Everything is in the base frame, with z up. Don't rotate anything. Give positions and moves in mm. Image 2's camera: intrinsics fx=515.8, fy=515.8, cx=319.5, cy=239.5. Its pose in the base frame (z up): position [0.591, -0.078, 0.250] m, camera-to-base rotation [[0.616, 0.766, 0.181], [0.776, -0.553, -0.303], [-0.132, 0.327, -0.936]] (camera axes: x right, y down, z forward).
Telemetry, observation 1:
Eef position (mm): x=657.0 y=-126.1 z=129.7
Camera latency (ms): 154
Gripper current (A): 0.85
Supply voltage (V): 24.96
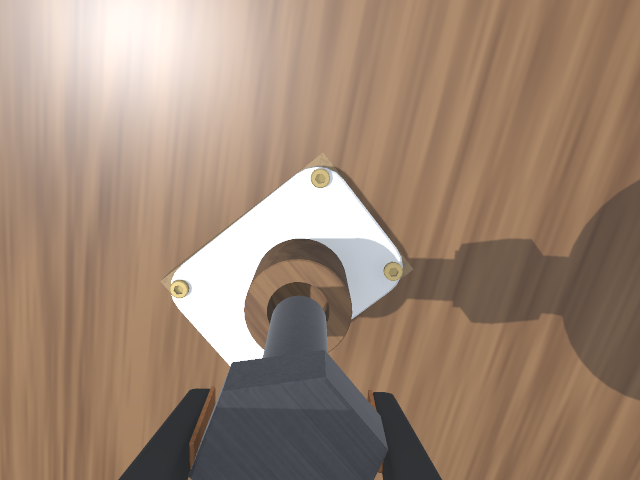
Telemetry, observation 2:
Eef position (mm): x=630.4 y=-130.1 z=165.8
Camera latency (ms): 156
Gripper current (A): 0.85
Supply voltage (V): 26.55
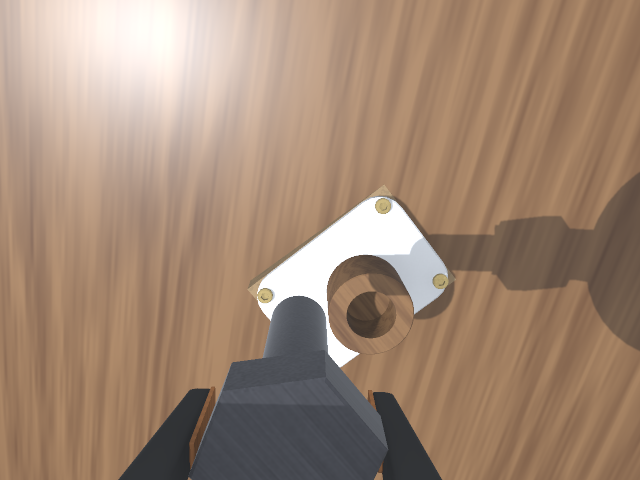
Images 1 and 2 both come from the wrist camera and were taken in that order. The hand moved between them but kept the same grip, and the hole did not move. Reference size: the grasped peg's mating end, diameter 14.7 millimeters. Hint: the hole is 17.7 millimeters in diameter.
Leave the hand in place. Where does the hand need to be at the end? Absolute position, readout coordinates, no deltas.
x=630.4 y=-130.1 z=165.8

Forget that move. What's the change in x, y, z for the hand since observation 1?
x=-26.6 y=-4.0 z=36.1
